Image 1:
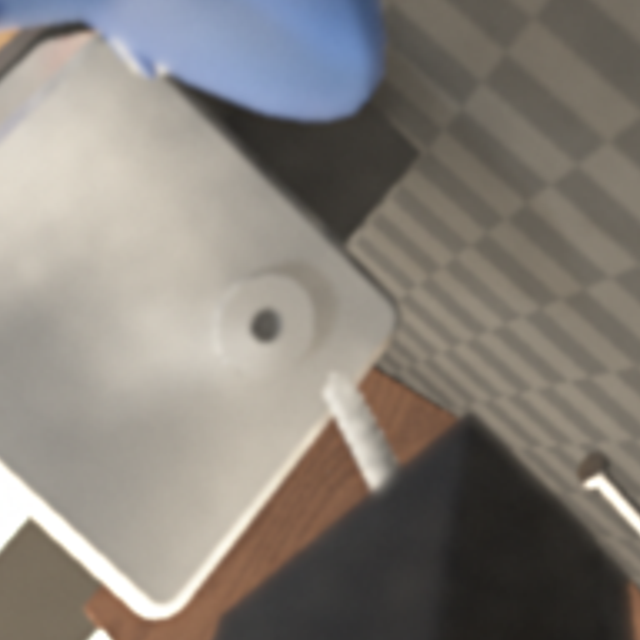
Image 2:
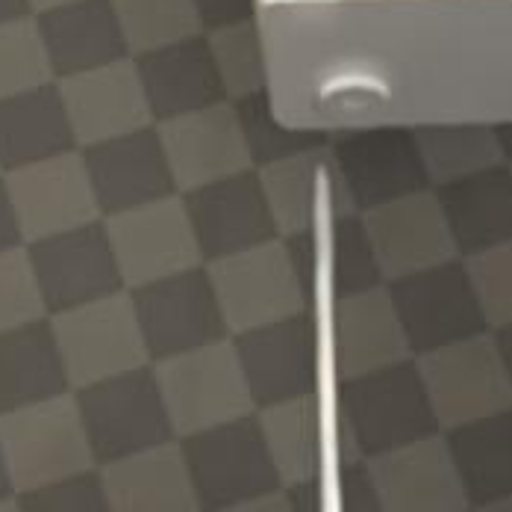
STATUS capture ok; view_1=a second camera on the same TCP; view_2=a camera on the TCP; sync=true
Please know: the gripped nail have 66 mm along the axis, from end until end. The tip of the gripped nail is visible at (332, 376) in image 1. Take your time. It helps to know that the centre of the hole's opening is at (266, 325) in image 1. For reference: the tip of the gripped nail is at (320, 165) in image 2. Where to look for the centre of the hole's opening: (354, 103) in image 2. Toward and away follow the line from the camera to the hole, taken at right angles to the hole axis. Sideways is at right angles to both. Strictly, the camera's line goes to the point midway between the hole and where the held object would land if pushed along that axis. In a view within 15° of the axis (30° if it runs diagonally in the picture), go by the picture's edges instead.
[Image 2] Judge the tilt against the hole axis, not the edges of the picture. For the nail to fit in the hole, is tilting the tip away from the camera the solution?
No
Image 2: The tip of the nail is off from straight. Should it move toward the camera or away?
toward
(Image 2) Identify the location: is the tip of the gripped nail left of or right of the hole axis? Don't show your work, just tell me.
Left
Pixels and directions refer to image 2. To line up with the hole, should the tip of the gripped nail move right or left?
Right
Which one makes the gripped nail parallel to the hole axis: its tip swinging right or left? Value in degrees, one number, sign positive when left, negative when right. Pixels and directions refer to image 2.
0
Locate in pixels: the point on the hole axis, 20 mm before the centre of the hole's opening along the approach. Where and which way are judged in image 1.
(344, 361)
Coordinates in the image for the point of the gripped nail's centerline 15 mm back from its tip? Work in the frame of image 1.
(368, 444)
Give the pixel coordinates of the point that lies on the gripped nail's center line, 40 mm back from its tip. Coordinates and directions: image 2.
(330, 472)
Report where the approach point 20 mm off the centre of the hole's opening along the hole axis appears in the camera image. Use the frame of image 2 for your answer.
(360, 259)
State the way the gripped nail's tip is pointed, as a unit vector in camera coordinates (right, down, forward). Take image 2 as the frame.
[-0.05, -0.90, 0.43]
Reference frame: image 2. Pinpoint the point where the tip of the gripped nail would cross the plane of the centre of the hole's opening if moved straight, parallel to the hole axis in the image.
(318, 104)
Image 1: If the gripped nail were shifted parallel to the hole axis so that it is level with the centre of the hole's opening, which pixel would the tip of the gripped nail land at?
(302, 361)
